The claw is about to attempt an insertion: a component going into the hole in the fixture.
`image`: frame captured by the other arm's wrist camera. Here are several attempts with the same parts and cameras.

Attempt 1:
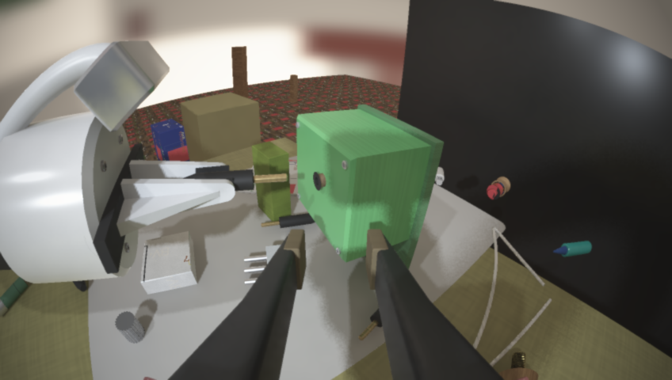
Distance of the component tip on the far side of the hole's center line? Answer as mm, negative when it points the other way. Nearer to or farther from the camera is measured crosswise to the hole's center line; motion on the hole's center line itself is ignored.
-2.5
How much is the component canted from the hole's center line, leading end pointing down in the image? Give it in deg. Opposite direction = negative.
8
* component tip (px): (287, 177)
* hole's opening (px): (316, 181)

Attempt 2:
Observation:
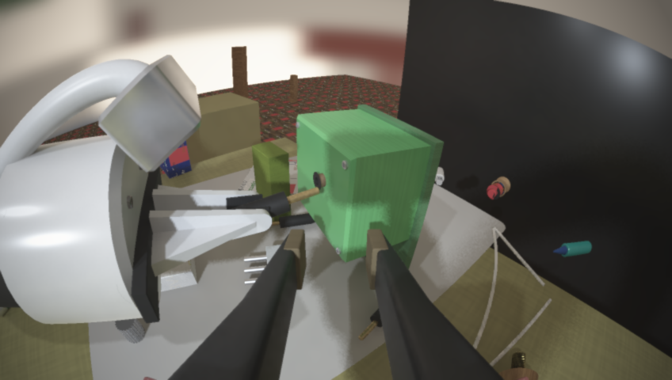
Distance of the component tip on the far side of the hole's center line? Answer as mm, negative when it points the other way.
-7.9
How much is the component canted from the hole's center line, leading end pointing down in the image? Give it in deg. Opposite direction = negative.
-6
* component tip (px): (318, 190)
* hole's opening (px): (316, 181)

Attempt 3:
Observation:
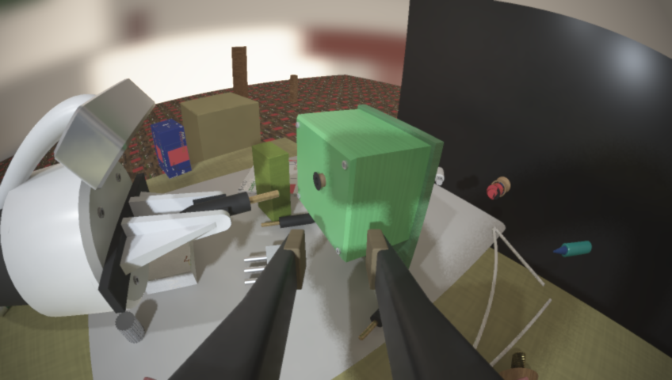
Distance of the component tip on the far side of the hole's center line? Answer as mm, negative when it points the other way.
9.1
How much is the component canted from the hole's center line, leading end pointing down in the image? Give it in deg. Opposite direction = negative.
-2
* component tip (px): (278, 193)
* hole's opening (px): (316, 181)

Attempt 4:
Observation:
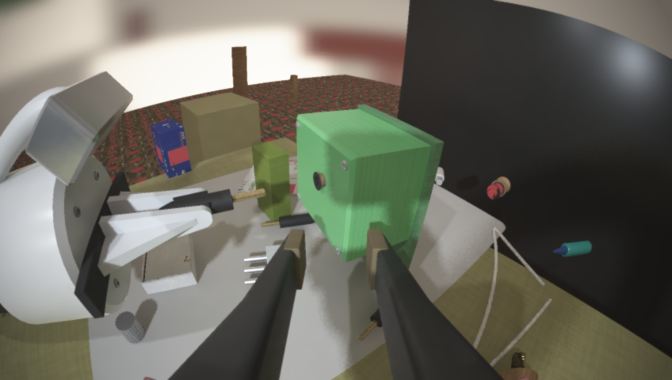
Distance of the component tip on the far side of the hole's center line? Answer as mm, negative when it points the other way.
0.0
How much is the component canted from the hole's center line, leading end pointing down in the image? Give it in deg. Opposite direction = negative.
0
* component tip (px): (265, 192)
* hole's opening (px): (316, 181)

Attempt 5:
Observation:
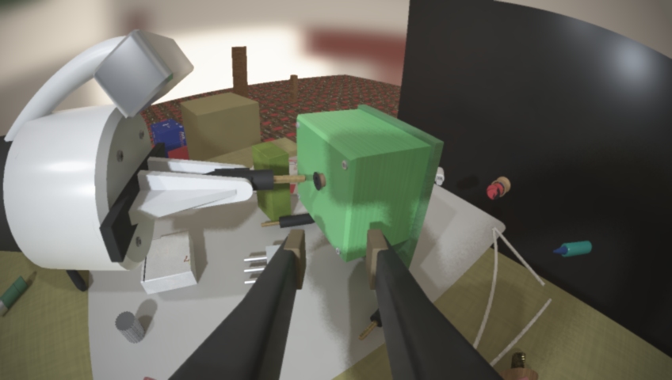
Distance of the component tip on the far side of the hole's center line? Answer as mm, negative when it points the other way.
-1.1
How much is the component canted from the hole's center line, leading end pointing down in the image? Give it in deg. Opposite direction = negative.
9
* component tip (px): (305, 178)
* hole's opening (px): (316, 181)

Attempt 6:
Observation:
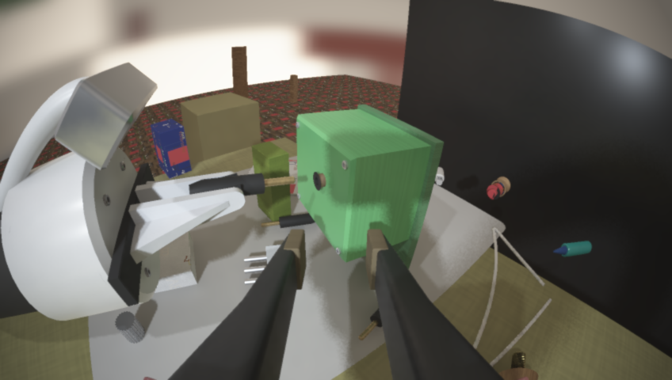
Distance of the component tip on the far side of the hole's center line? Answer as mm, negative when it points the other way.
1.4
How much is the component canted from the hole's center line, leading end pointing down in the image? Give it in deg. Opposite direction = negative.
5
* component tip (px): (294, 179)
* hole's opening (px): (316, 181)

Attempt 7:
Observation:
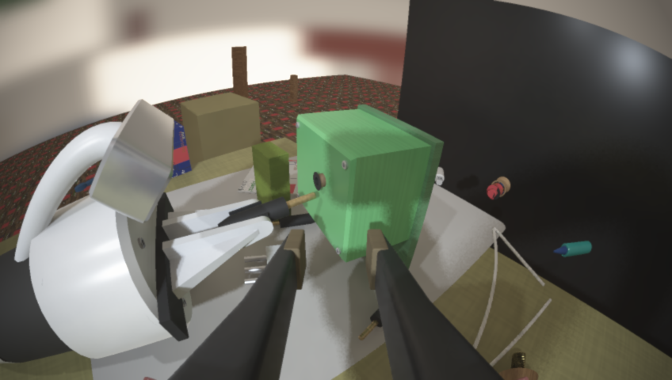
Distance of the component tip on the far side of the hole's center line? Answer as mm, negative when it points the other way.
3.0
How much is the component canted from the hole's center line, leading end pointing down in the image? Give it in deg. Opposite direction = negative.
-7
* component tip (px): (315, 194)
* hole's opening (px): (316, 181)

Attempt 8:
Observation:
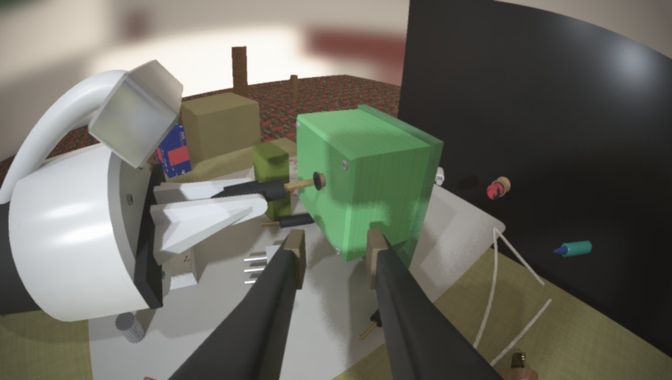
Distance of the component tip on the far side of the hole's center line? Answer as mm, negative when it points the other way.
0.1
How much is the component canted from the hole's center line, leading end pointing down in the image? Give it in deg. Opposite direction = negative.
0
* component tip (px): (313, 181)
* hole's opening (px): (316, 181)
